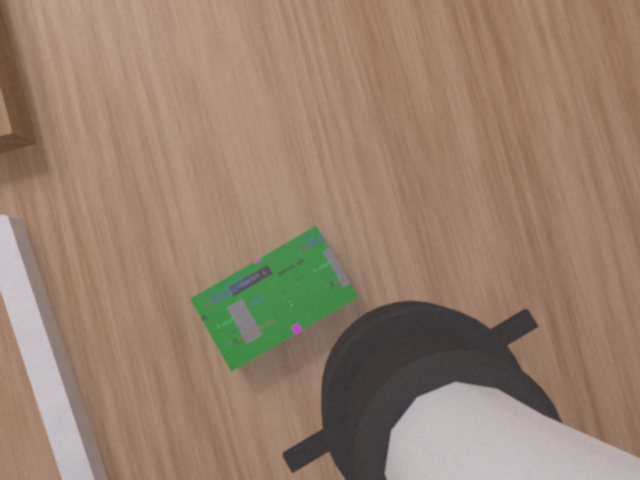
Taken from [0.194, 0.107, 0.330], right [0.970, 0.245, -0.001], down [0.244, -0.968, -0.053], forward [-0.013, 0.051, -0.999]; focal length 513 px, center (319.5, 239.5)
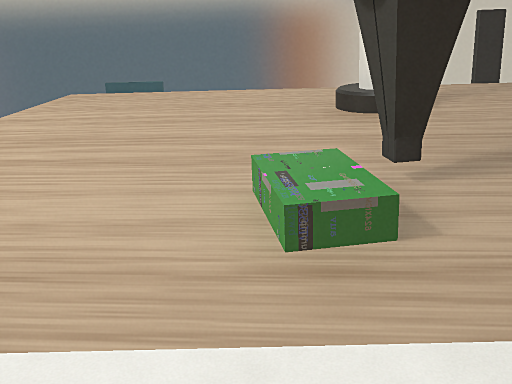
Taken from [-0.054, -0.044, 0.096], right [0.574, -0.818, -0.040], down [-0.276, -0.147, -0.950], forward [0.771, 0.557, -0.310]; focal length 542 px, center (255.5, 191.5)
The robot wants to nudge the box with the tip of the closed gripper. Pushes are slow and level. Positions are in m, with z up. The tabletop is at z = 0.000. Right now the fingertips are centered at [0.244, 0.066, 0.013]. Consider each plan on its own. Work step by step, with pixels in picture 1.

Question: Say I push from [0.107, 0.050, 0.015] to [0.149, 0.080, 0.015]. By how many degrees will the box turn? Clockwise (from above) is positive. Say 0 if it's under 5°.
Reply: Center of mass: [275, 297]
Path: [159, 322] to [238, 291]
Looking along the push, its line passes 0.012 m left of the center of mass.
Pushing on the left turns it clockwise.
Answer: 6

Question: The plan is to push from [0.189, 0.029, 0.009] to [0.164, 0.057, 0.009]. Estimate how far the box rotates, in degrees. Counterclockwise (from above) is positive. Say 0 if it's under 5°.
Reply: Center of mass: [275, 297]
Path: [282, 389] to [254, 334]
Looking along the push, its line passes 0.023 m left of the center of mass.
Pushing on the left turns it clockwise.
Answer: -16

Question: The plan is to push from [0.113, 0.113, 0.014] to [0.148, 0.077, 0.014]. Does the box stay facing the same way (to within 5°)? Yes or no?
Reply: Center of mass: [275, 297]
Path: [196, 226] to [236, 297]
Looking along the push, its line passes 0.020 m right of the center of mass.
Pushing on the right turns it counterclockwise.
Answer: No

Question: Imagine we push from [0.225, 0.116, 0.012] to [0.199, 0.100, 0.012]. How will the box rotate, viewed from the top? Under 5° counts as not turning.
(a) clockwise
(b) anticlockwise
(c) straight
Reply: Center of mass: [275, 297]
Path: [373, 265] to [326, 280]
The line of the push goes through the center of mass.
That leaves almost no lever to turn it.
Answer: c

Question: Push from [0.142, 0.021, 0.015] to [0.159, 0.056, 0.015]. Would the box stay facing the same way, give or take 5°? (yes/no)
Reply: Center of mass: [275, 297]
Path: [202, 384] to [244, 334]
The line of the push goes through the center of mass.
That leaves almost no lever to turn it.
Answer: yes

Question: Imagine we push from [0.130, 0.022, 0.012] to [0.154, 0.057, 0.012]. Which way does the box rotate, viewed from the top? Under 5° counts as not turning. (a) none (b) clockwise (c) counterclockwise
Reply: Center of mass: [275, 297]
Path: [185, 376] to [237, 330]
The line of the push goes through the center of mass.
That leaves almost no lever to turn it.
Answer: a

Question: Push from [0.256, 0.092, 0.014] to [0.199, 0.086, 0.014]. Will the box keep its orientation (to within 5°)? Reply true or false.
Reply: Center of mass: [275, 297]
Path: [413, 316] to [320, 303]
The line of the push goes through the center of mass.
The fingertip meets that side 52° from head-on, so it slides along it, and the force ends up right of the center of mass.
That turns it counterclockwise.
Answer: false
